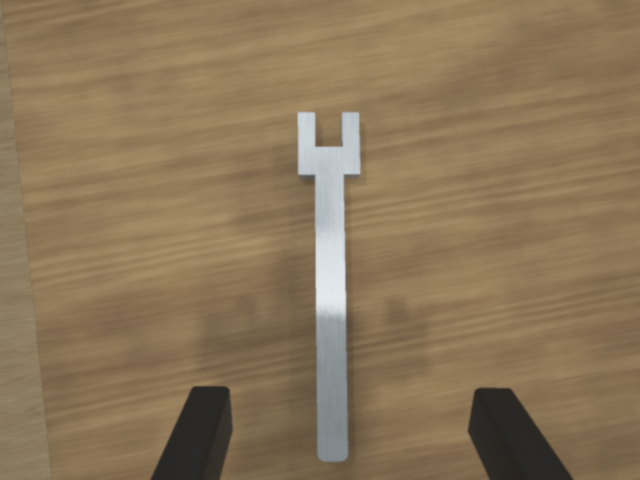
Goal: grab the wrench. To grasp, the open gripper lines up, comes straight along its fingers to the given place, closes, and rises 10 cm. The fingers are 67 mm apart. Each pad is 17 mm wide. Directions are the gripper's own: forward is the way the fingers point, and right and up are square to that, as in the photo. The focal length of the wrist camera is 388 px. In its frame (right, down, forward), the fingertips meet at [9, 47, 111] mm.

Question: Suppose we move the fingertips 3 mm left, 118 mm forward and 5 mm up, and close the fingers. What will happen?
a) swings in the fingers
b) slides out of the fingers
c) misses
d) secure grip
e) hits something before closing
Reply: d
